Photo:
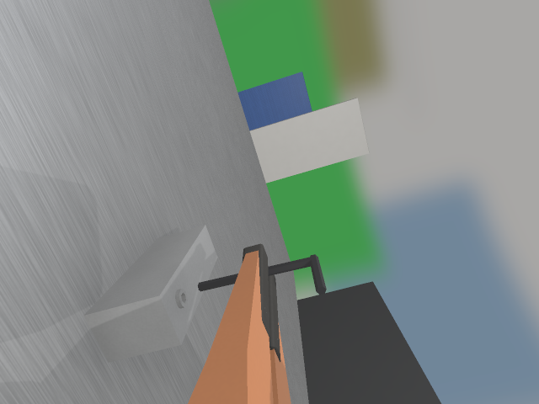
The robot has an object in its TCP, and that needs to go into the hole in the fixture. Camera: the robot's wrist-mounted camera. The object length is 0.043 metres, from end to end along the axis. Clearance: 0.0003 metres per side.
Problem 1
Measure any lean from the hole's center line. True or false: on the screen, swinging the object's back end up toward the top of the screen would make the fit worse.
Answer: False
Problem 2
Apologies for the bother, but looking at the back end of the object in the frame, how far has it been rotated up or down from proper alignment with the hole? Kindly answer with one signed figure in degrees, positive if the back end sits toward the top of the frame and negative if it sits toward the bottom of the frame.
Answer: -1.6°
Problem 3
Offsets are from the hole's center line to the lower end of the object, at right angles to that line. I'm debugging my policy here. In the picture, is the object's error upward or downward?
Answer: Upward
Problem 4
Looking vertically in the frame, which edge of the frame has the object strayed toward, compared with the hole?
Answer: The top edge
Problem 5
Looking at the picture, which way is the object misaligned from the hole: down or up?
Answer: Up
